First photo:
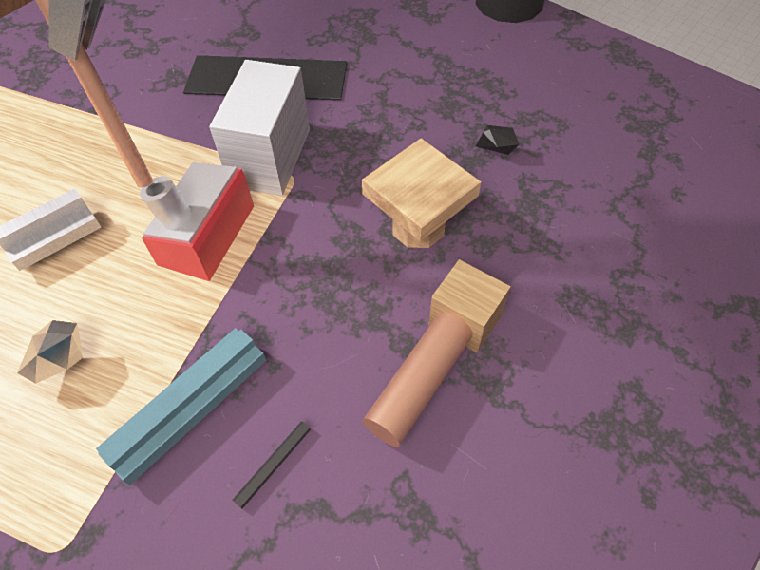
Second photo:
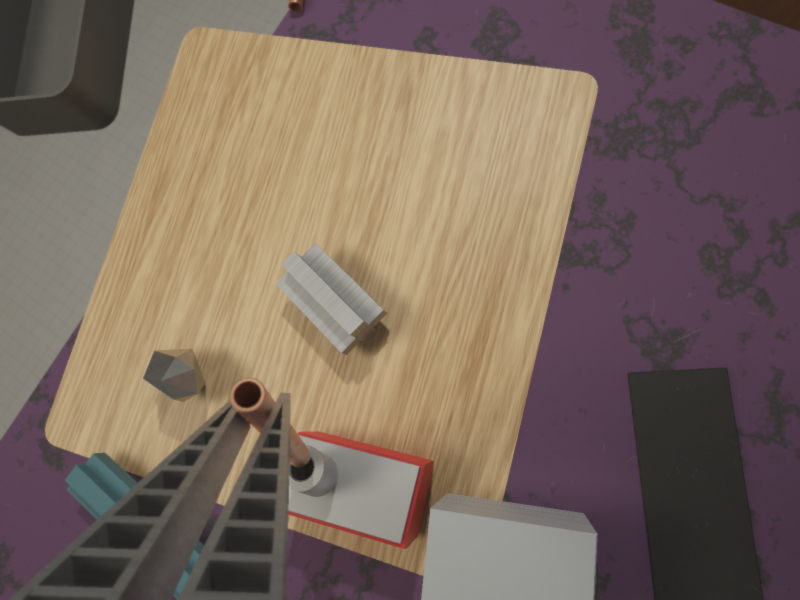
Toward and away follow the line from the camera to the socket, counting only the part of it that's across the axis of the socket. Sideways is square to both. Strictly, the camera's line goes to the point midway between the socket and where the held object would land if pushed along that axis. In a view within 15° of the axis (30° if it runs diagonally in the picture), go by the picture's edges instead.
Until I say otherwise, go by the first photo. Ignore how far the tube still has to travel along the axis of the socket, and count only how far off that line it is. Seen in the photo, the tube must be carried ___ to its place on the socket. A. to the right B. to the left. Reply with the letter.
A

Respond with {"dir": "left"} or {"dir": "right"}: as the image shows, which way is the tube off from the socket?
{"dir": "left"}

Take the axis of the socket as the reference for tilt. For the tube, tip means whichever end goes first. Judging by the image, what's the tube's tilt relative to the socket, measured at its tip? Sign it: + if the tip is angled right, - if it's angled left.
-7°

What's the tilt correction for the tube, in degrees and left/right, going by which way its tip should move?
7° right

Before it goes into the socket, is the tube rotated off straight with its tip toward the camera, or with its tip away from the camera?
It's rotated with its tip toward the camera.

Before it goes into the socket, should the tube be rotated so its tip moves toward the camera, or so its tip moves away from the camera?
It should be rotated so its tip moves away from the camera.

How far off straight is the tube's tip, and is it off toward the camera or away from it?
8°, toward the camera

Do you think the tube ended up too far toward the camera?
No

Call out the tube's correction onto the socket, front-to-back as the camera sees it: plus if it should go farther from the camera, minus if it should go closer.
-3.1 mm

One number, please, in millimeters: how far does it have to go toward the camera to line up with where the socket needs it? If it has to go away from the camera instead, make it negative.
+3.1 mm
